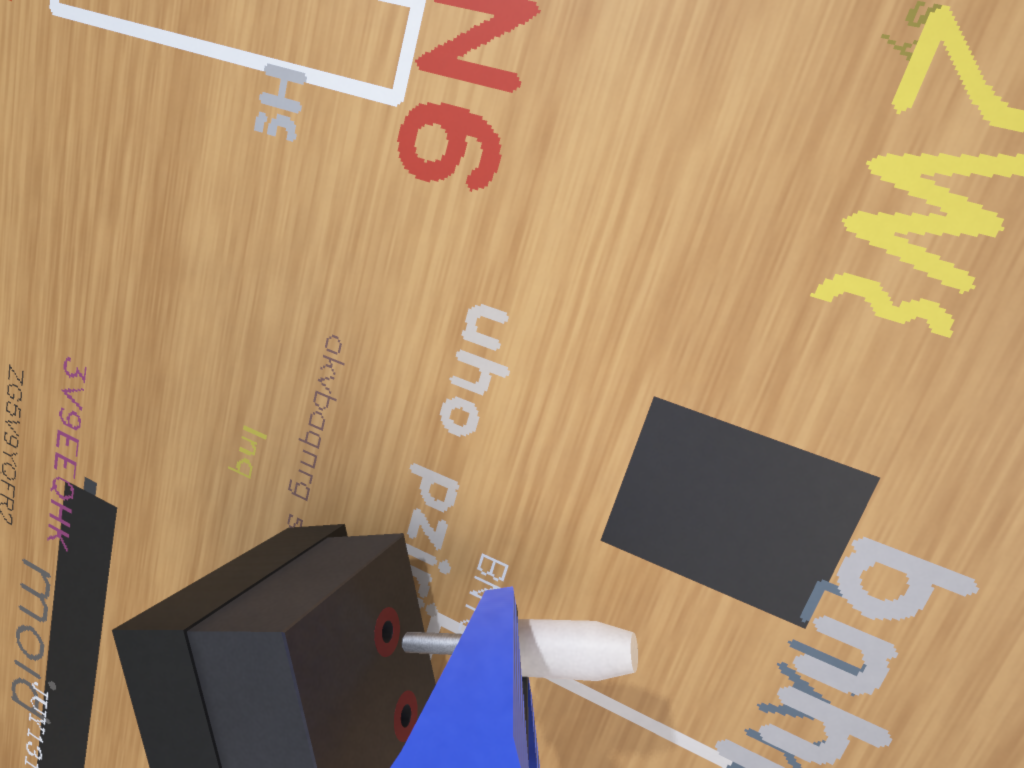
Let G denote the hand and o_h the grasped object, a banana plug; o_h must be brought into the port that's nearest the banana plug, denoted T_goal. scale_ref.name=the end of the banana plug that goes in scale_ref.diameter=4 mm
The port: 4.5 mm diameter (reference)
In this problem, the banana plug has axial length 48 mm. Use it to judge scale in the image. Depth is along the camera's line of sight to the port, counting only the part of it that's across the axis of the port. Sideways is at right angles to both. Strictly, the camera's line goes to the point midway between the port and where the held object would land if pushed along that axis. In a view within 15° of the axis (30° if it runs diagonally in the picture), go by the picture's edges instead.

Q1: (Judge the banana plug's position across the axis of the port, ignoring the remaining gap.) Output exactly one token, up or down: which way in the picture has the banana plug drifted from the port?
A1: down
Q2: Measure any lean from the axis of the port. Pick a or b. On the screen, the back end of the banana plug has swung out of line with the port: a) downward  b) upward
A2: a
